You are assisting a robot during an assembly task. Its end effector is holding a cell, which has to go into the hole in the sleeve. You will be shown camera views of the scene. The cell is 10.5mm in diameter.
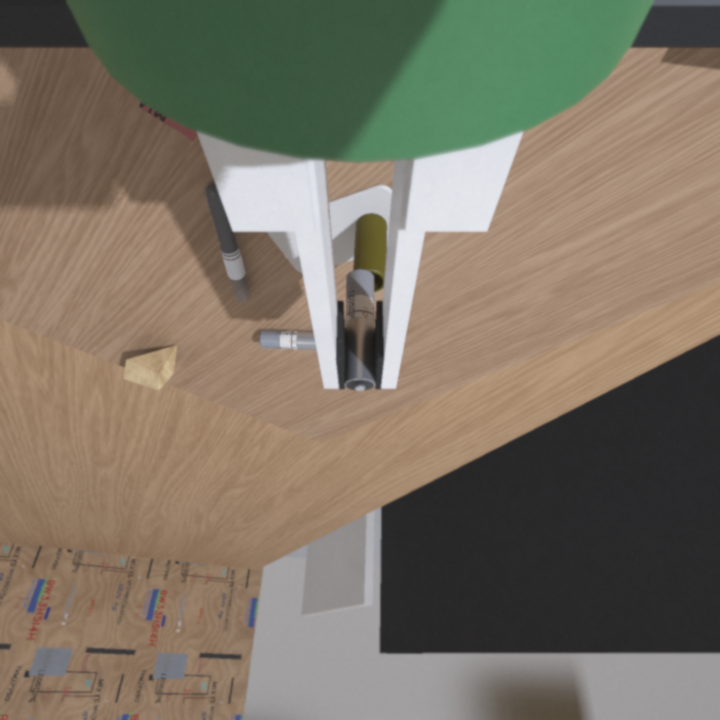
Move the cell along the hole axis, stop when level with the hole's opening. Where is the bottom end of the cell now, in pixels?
(360, 272)

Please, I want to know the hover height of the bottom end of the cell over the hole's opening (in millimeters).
2 mm

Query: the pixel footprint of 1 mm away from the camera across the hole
1.7

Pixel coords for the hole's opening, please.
(369, 282)

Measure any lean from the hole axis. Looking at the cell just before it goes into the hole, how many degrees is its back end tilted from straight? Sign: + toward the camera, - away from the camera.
-8°

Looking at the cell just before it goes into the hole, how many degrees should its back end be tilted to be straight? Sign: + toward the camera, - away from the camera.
+8°

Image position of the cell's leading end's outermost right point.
(373, 277)

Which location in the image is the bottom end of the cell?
(360, 276)

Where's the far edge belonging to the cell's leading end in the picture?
(359, 284)

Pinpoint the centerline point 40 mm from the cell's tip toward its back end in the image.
(360, 374)

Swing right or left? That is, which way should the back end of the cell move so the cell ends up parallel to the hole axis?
left

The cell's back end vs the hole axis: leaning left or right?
right

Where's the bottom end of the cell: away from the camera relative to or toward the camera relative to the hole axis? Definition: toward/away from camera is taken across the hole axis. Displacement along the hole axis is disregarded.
toward

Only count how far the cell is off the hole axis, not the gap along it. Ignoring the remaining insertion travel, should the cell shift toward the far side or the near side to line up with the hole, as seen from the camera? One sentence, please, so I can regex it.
It should shift toward the far side.
